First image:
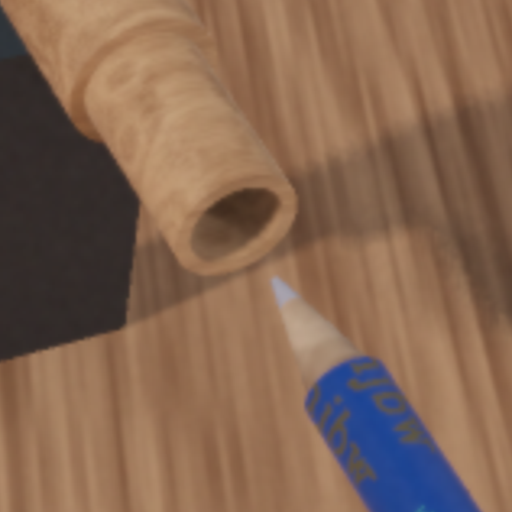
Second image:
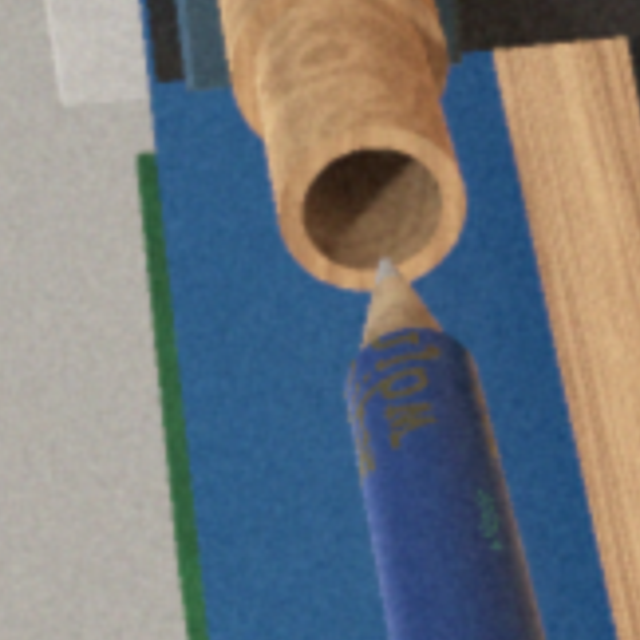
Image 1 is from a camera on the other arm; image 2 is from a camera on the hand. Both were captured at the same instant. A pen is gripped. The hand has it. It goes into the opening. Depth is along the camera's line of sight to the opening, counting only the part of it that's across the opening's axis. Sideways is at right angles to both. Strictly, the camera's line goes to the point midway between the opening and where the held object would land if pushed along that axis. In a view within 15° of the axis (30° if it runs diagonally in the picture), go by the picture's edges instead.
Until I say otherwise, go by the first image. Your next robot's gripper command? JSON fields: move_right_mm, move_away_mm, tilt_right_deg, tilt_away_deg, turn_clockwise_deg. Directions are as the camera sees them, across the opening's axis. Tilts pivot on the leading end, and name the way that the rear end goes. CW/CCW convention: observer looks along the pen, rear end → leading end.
{"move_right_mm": -0.3, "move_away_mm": -0.2, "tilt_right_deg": 0, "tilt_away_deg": 0, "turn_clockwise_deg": 0}
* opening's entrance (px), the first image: (236, 225)
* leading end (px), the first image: (275, 280)
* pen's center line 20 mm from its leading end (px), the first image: (356, 406)
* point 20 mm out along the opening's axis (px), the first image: (315, 347)
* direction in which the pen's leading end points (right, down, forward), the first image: [-0.38, -0.67, 0.64]
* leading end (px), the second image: (385, 263)
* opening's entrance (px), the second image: (372, 209)
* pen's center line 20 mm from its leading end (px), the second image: (416, 403)
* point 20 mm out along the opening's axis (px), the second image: (402, 339)
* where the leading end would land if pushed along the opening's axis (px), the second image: (372, 206)
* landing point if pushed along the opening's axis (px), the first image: (239, 224)
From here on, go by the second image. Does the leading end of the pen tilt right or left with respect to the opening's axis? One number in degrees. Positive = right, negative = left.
0
